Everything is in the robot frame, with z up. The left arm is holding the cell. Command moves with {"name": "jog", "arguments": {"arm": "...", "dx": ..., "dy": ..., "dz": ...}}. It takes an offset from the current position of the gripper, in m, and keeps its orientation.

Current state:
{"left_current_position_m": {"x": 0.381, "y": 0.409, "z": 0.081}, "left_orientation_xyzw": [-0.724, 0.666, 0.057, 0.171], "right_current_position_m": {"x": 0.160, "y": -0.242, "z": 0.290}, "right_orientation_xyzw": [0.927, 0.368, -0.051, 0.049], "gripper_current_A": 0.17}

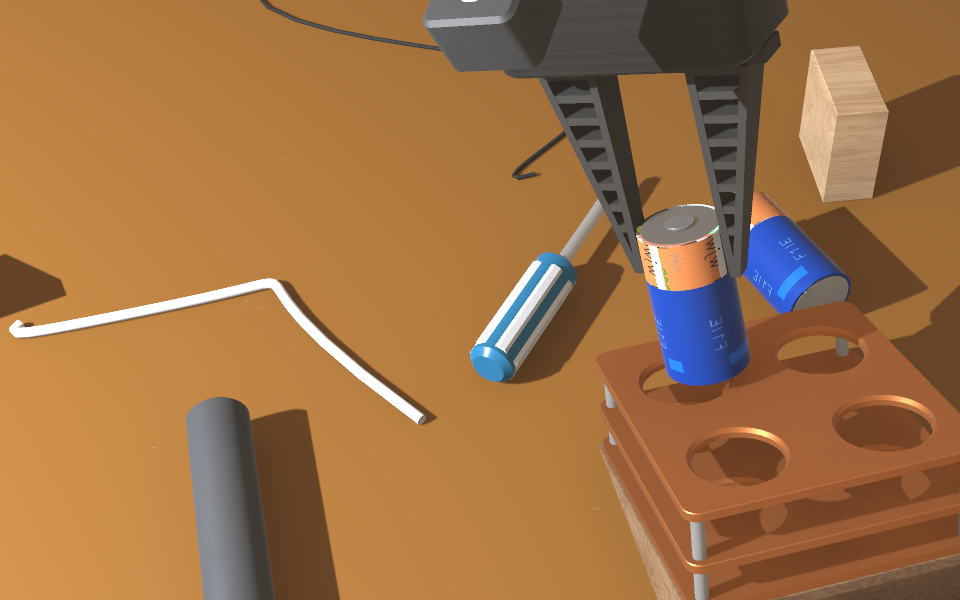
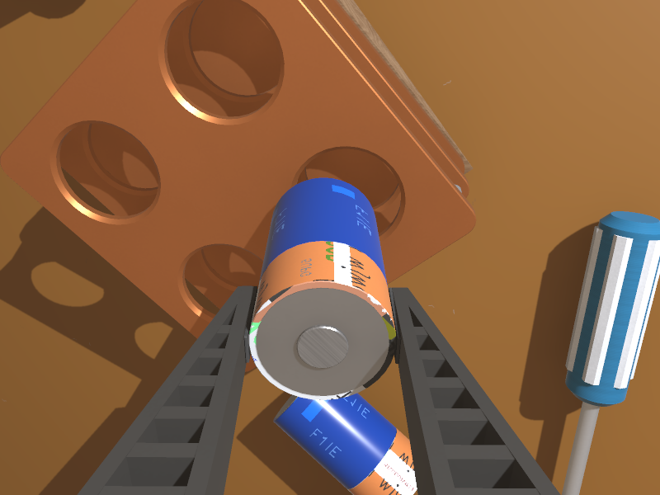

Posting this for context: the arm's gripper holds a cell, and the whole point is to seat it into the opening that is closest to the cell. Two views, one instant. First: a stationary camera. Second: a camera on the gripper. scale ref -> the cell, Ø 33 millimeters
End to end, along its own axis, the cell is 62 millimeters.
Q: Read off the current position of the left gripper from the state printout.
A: {"x": 0.381, "y": 0.409, "z": 0.081}
